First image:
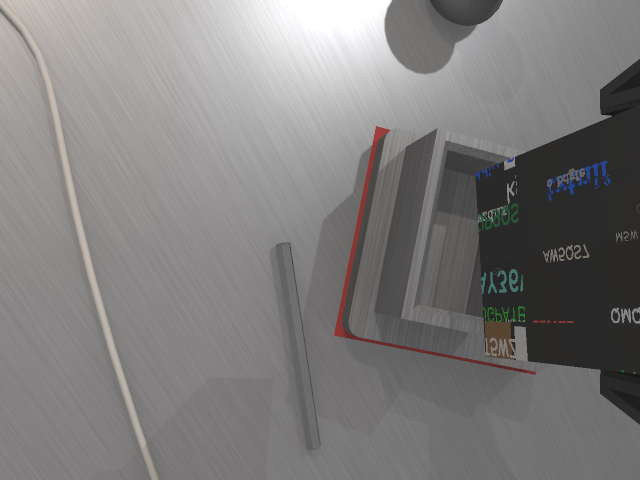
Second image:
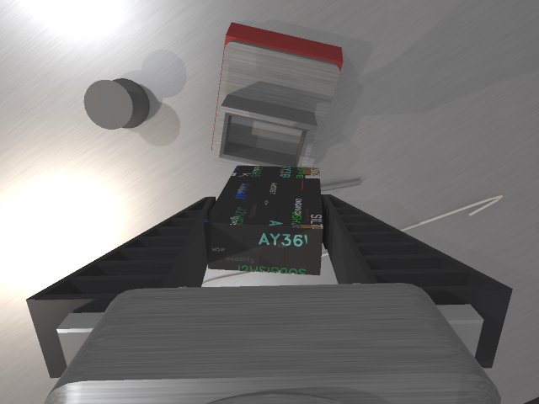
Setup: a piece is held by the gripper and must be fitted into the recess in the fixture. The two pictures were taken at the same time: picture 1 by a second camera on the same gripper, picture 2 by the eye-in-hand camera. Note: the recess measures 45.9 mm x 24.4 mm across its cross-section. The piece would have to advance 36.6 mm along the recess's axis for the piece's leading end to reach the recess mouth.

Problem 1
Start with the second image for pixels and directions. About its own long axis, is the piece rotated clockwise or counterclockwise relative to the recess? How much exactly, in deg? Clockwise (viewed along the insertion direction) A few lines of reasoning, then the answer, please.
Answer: Across its leading end, its midline runs from [238, 183] to [318, 185]
Matched to the recess, that would run from [238, 175] to [316, 193]
So it's rolled about 12° counterclockwise
Answer: 12° counterclockwise
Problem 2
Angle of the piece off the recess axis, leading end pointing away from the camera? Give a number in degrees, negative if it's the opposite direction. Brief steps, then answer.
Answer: If it were straight, the piece would be seen about 28° from end-on
It's seen about 23° from end-on
Its back end leans 28 - 23 = 5° closer to the camera, so its leading end points farther from the camera
Answer: 5
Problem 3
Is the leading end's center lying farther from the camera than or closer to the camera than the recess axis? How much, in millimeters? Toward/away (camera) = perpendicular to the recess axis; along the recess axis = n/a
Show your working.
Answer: The second image: leading end at [277, 184], recess at [263, 144]
The first image: leading end at [517, 263], recess at [474, 234]
Let g be the gap along the axis, d the offset away from the second image's camera, and s the offset to the right in the second image
s ≈ 9.3 mm
In the second image it looks 18.9 mm out along the axis: 0.36 g + 0.93 d - 0.06 s = 18.9
In the first image it looks 8.5 mm out along the axis: 0.44 g - 0.88 d - 0.19 s = 8.5
Solving: g = 36.7 mm, d = 6.7 mm
Answer: 6.7 mm farther
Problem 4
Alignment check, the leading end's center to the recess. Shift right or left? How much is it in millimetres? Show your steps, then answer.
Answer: Leading end at [277, 184], recess at [263, 144]
Gap along the axis ≈ 36.6 mm
Pushed straight in, it lands at [278, 156]
Its miss has a component of 15.6 px right
Scale that way ≈ 1.68 px/mm
Offset = 15.6 / 1.68 = 9.3 mm
Answer: 9.3 mm left
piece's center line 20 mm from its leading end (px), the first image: [578, 254]
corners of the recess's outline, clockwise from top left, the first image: [450, 148], [526, 168], [499, 321], [420, 304]
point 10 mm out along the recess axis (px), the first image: [491, 232]
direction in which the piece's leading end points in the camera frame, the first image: [-0.29, 0.12, 0.95]
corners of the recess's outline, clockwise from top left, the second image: [228, 116], [307, 132], [296, 170], [222, 155]
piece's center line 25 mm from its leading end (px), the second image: [272, 205]
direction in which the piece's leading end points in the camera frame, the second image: [0.11, -0.42, 0.90]
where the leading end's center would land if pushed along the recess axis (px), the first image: [451, 264]
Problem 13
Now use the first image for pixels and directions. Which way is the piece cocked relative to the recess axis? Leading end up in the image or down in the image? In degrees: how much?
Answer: 4° down
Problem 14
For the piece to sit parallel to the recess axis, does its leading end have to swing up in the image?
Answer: yes
